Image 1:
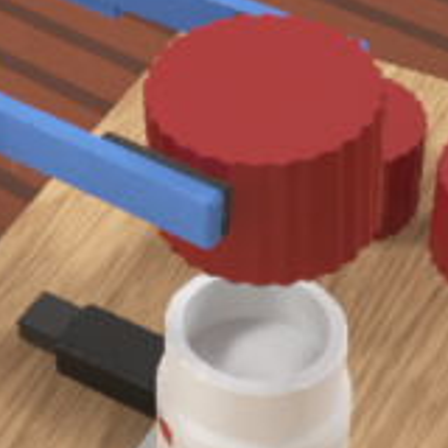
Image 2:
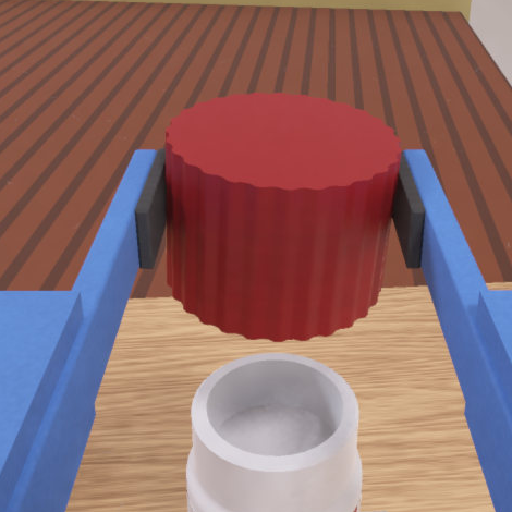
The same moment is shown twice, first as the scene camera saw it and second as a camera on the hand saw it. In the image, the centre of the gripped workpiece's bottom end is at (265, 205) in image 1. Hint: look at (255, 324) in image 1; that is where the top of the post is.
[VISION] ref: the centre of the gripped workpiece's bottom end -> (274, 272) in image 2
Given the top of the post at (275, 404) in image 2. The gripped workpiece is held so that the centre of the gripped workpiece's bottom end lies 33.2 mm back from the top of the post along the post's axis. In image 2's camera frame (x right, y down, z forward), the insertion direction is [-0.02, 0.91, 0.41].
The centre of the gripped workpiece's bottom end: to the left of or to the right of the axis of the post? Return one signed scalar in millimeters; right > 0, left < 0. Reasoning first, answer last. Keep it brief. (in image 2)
Bottom at (274, 272), post at (275, 404)
Gap along the axis ≈ 33.2 mm
Pushed straight on, it lands at (272, 401)
Its miss has a component of 2.4 px left
Scale that way ≈ 4.55 px/mm
Offset = 2.4 / 4.55 = 0.5 mm
Answer: -0.5
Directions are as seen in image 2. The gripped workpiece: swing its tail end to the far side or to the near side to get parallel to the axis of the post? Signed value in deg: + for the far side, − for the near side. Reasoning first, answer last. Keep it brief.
If it were straight, the gripped workpiece would be seen about 58° from end-on
It's seen about 56° from end-on
Its tail end leans 58 - 56 = 2° to the near side, so its bottom points to the far side
Answer: 2
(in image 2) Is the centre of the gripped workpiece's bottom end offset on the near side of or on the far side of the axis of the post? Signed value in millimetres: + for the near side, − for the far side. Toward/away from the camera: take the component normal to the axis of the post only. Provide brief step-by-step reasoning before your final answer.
Image 2: bottom at (274, 272), post at (275, 404)
Image 1: bottom at (265, 205), post at (255, 324)
Let g be the gap along the axis, d the offset away from image 2's camera, and s the offset to the right in image 2
s ≈ -0.5 mm
In image 2 it looks 25.4 mm out along the axis: 0.75 g + 0.67 d = 25.4
In image 1 it looks 23.0 mm out along the axis: 0.69 g - 0.35 d - 0.63 s = 23.0
Solving: g = 33.2 mm, d = 0.7 mm
Answer: -0.7
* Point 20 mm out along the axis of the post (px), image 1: (258, 254)
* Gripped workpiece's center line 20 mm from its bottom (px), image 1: (263, 128)
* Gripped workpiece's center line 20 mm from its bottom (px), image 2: (280, 184)
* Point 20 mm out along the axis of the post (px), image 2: (276, 329)
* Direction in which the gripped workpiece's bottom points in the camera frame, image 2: [-0.06, 0.89, 0.44]
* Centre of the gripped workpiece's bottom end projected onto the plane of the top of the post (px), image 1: (260, 325)
